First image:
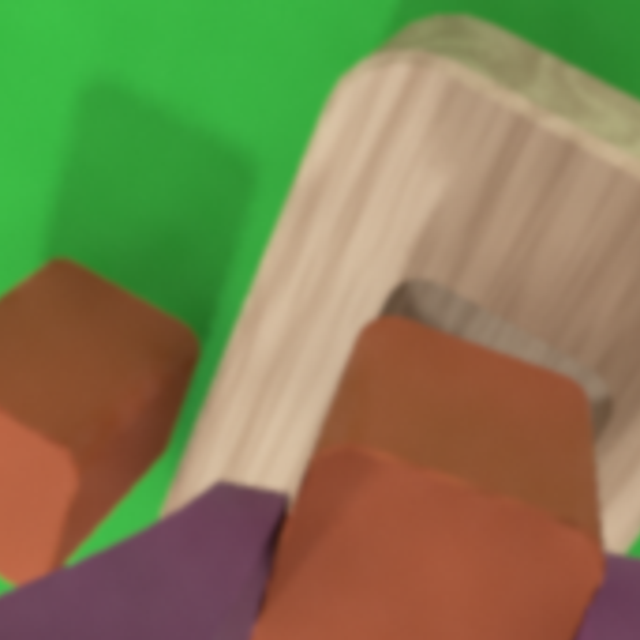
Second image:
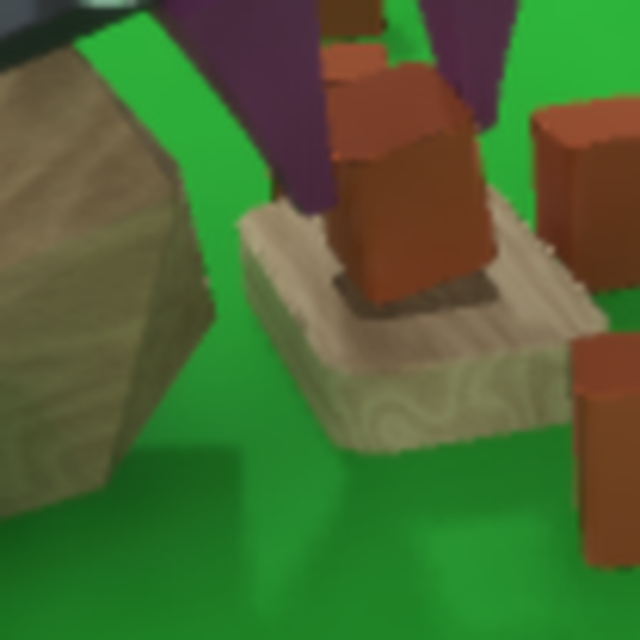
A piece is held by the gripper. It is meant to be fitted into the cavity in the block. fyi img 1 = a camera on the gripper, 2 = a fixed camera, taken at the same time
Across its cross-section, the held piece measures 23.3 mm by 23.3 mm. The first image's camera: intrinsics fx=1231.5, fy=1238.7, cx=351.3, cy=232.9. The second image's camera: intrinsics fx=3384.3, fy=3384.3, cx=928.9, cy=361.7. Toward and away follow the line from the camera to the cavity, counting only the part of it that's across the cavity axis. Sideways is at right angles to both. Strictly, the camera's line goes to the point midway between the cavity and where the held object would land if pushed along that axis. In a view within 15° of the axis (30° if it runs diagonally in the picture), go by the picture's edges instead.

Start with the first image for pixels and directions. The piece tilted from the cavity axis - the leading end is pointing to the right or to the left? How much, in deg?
9° left

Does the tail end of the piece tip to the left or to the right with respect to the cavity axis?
right

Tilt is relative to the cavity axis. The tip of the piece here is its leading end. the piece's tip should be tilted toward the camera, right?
yes

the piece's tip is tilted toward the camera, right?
no

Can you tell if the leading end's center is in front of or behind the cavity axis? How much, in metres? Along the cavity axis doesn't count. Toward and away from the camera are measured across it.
0.0001 m in front

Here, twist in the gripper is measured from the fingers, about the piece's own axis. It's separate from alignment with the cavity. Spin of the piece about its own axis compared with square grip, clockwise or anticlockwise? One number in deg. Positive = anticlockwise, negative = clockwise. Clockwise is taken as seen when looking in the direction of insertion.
-11

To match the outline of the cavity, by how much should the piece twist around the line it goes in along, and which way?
Clockwise, 7°.
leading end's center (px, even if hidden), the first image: (444, 450)
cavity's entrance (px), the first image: (463, 416)
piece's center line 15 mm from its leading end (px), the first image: (431, 529)
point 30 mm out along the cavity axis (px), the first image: (354, 611)
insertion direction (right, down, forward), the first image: [0.37, -0.39, 0.84]
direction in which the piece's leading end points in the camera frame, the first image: [0.14, -0.28, 0.95]
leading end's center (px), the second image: (413, 250)
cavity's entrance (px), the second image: (415, 287)
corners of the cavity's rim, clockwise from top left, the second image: (325, 273), (469, 252), (508, 301), (359, 324)
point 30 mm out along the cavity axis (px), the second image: (402, 113)
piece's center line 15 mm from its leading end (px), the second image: (397, 175)
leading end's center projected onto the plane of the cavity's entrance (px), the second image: (415, 287)
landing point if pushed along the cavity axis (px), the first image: (463, 415)

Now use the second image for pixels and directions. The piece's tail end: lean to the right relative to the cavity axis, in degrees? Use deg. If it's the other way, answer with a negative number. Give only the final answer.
-6

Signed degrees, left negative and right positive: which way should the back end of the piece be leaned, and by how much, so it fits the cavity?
+6°
